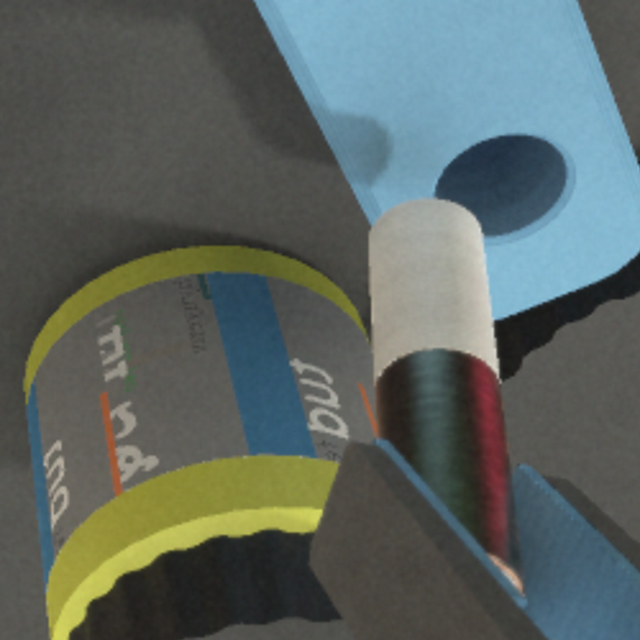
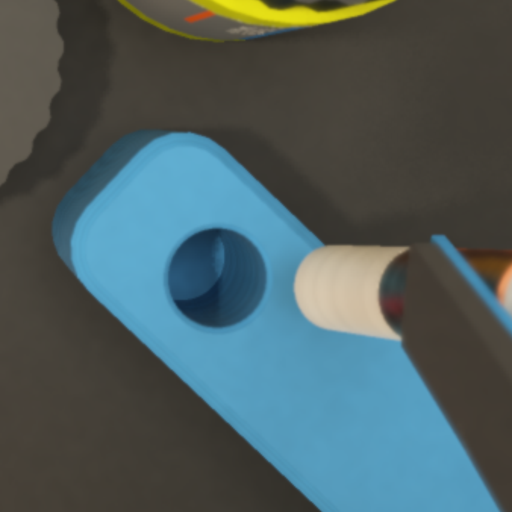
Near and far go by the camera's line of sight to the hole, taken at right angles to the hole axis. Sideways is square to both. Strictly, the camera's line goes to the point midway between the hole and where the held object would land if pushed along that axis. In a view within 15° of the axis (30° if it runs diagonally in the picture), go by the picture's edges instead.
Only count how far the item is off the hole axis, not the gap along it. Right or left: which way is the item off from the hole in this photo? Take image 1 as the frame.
It's off to the left.

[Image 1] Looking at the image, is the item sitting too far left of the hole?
Yes

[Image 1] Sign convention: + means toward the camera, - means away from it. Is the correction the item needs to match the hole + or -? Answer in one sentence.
The correction is -.

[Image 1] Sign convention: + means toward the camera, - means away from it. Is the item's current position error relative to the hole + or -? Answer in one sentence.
The error is +.

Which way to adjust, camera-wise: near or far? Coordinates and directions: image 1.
Far.

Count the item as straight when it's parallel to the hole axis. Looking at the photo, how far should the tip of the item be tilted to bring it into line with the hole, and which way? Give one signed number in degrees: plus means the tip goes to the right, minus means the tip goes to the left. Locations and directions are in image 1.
-11°

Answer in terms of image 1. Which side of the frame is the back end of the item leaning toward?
Left

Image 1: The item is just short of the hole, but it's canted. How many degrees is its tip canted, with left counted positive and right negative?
-11°
